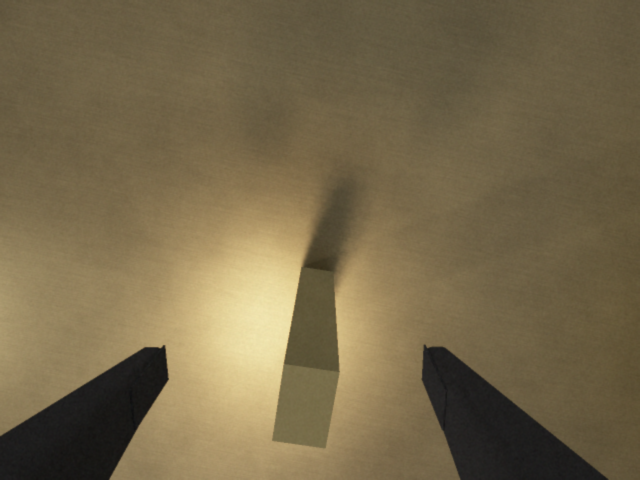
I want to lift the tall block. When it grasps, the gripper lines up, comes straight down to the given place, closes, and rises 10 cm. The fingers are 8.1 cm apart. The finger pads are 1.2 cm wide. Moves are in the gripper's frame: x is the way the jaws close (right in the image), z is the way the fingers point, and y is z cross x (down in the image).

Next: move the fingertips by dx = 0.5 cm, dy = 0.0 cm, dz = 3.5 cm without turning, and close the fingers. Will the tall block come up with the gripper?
No

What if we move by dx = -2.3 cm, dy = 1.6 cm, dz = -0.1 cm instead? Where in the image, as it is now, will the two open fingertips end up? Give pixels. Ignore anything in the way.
(98, 408) and (348, 409)

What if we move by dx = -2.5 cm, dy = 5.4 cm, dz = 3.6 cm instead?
(152, 433) and (340, 433)

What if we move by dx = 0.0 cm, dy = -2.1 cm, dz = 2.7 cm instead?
(188, 272) and (408, 272)
